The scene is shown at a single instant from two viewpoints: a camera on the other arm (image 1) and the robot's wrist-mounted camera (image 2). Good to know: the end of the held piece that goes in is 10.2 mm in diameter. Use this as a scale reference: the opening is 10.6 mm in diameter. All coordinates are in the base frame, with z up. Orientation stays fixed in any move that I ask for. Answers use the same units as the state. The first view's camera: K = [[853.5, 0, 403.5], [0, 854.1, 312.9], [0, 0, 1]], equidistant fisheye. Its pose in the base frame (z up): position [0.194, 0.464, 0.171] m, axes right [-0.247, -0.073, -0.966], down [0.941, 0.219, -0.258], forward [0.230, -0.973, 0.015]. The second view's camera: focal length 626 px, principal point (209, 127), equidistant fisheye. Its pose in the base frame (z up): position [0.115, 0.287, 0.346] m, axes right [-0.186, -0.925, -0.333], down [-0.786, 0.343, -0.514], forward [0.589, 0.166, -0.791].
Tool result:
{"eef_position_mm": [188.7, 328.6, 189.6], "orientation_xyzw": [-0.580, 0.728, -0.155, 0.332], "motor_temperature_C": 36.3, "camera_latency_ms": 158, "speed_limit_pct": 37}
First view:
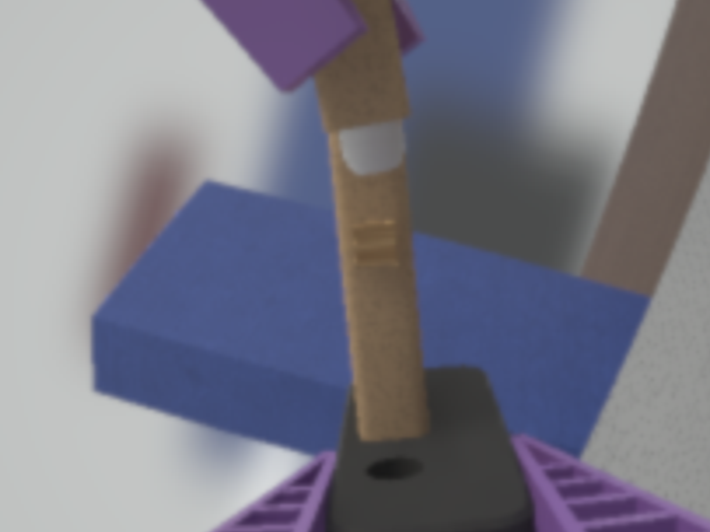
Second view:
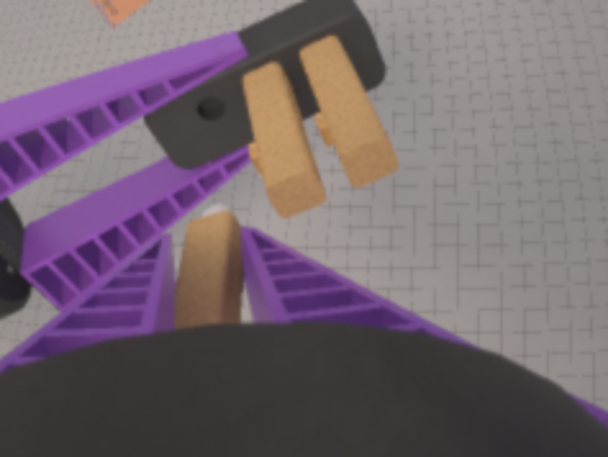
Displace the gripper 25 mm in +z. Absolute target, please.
[188.7, 328.6, 214.6]
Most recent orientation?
[-0.580, 0.728, -0.155, 0.332]
